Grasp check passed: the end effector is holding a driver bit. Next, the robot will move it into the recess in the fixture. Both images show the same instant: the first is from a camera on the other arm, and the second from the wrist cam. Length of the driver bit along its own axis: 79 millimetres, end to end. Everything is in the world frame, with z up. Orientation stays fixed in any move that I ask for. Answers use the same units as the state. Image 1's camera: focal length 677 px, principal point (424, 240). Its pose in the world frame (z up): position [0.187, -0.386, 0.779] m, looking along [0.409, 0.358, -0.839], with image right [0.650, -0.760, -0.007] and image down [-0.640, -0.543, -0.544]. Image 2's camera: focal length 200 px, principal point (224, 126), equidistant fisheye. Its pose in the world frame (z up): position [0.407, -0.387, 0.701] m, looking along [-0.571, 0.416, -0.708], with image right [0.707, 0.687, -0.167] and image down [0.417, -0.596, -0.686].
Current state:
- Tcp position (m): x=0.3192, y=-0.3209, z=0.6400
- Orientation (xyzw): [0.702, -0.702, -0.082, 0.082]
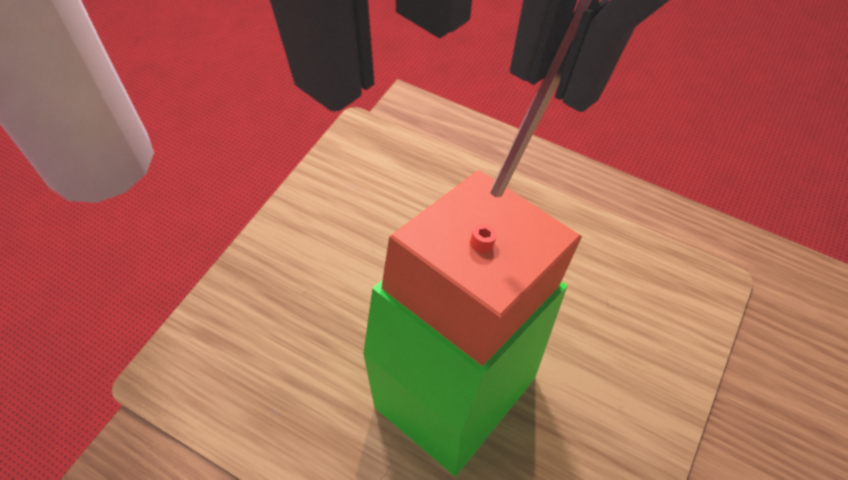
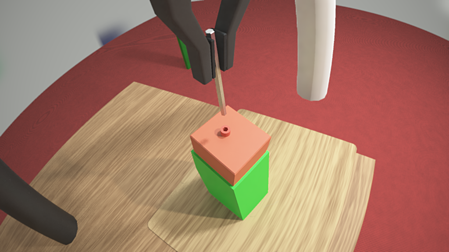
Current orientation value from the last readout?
[0.702, -0.702, -0.082, 0.082]
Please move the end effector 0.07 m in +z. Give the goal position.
x=0.3192, y=-0.3209, z=0.7100
